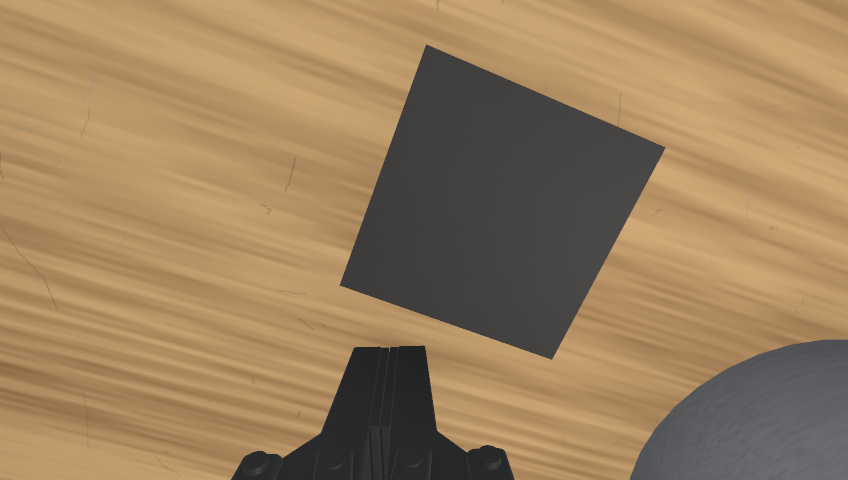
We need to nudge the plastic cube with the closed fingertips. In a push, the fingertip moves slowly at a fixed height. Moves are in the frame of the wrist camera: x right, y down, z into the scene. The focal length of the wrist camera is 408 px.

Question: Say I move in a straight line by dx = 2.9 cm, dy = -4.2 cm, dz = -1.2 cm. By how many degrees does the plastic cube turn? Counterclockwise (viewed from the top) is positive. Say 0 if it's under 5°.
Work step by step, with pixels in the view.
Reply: The push goes from (390, 379) to (490, 244).
In the view, it goes mostly up.
The center of mass is at (478, 197). Projected to the push's height, it's at (470, 188).
The push's line passes right of the center of mass.
Pushing up, right of the center of mass, turns it counterclockwise.
Answer: 22
